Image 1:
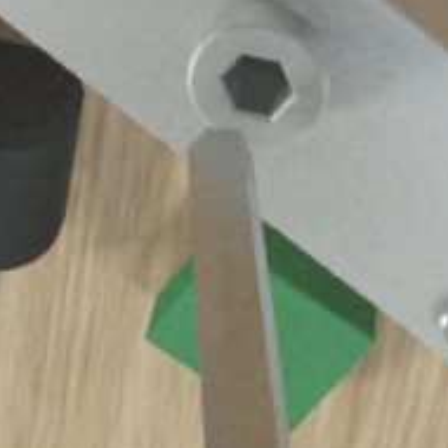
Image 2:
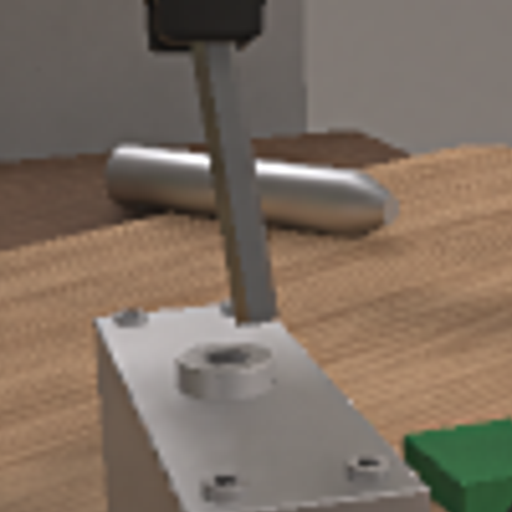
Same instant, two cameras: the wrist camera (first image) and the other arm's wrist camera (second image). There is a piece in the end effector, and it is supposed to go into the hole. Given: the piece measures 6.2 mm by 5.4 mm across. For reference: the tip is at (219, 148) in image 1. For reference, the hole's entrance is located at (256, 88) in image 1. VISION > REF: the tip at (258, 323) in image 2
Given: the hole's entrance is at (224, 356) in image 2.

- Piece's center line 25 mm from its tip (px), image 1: (242, 397)
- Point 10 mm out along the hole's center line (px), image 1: (241, 156)
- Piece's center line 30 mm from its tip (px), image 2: (222, 105)
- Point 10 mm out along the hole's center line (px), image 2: (221, 286)
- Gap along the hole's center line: 0.004 m
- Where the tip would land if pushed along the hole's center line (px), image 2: (259, 352)
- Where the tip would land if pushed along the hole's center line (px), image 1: (226, 120)
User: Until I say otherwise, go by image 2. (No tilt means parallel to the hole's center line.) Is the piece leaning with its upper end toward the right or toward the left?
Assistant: Its upper end is leaning toward the left.
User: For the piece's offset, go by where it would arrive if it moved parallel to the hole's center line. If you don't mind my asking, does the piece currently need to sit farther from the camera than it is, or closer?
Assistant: closer
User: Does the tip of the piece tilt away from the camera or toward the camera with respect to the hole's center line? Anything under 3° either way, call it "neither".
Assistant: Toward
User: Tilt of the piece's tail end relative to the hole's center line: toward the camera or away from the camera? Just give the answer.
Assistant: Away
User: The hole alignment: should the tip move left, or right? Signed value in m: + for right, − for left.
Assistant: -0.005
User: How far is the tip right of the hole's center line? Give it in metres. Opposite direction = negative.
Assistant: 0.005
